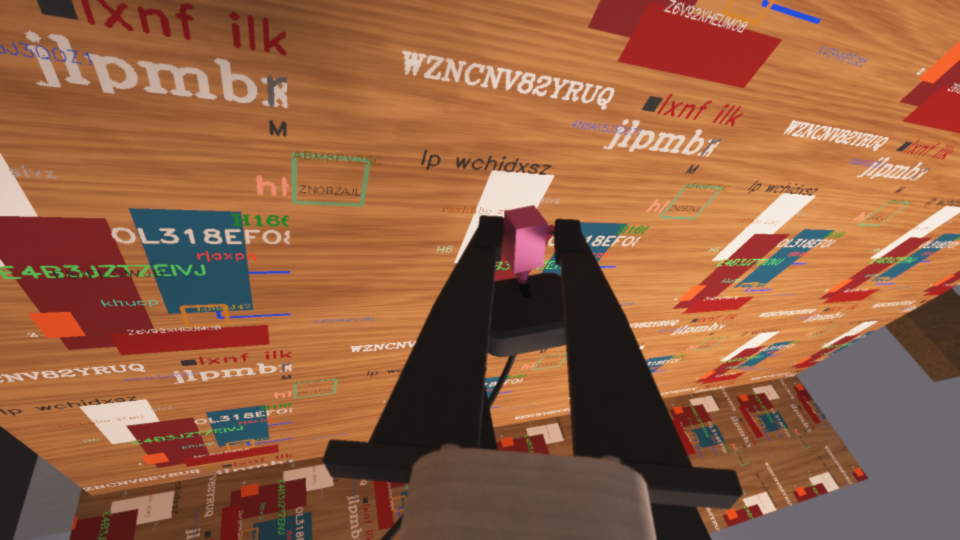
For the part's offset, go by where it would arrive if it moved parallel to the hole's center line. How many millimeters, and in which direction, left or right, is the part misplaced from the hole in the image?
2.0 mm, left
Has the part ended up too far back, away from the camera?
Yes
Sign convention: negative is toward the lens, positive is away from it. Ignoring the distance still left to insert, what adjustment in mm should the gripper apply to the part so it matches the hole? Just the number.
-5.9
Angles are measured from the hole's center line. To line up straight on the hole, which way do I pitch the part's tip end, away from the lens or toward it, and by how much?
Away from the lens, 7°
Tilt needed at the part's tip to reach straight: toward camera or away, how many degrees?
Away, 7°
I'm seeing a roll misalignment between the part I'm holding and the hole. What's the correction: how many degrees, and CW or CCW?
8° CW
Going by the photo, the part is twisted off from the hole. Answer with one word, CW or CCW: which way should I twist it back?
CW
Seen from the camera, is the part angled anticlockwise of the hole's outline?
Yes
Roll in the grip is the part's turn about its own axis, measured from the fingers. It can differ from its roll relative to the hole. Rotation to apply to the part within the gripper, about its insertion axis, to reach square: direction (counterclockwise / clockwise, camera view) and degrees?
clockwise, 24°
